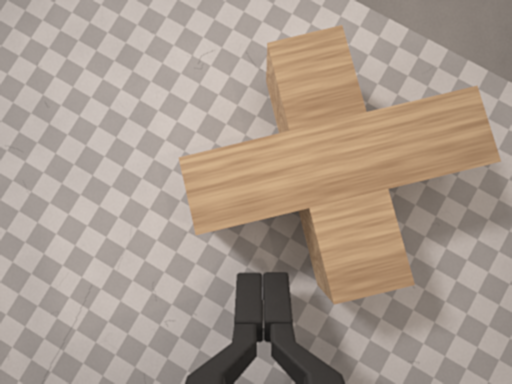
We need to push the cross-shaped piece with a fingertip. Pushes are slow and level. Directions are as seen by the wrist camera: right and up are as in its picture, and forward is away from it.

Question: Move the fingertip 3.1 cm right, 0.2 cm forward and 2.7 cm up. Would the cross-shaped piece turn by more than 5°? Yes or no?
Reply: Yes
